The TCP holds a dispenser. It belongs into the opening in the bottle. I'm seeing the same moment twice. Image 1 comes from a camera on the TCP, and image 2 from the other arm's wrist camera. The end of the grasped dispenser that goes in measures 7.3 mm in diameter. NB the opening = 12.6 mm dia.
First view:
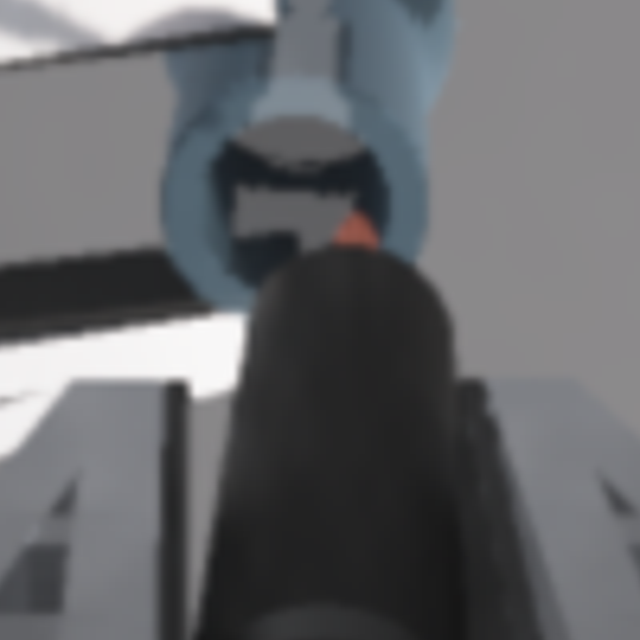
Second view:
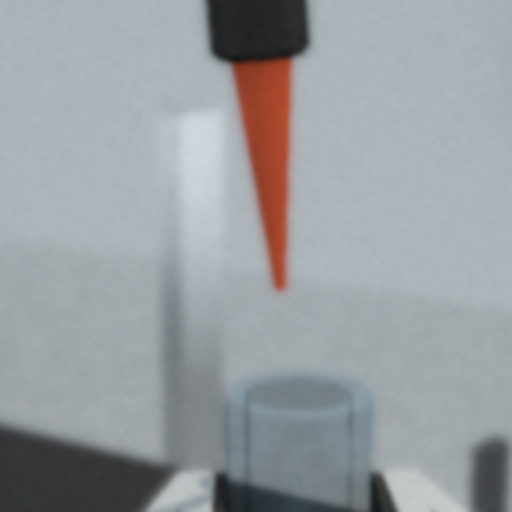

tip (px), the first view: [356, 225]
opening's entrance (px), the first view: [294, 207]
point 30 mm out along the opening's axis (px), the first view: [283, 367]
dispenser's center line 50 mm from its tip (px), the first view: [341, 462]
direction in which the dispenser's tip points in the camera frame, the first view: [0.02, -0.16, 0.99]
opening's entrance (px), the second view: [298, 393]
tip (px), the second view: [280, 289]
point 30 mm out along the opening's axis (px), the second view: [299, 141]
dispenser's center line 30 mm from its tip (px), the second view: [259, 35]
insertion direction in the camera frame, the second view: [0.00, 0.96, 0.26]
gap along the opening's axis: 11.5 mm
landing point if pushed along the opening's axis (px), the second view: [280, 382]
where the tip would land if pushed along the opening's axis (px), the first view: [357, 170]
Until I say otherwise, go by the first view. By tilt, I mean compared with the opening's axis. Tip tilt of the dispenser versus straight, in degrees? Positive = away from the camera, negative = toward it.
+5°
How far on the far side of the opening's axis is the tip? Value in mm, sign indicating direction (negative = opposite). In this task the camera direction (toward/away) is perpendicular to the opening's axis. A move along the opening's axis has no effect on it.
-2.7
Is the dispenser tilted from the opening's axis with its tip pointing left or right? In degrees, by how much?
right, 1 deg
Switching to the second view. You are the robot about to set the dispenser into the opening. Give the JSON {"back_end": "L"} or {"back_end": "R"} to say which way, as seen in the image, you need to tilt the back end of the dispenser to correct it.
{"back_end": "R"}
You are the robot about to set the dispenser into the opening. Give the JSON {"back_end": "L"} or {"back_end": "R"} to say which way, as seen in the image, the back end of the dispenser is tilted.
{"back_end": "L"}
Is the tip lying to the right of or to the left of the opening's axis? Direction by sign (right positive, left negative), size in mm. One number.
-2.2
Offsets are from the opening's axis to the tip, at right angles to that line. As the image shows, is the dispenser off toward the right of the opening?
No
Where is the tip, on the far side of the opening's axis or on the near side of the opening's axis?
far side
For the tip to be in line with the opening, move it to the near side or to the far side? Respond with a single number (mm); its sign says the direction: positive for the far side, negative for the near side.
-4.3
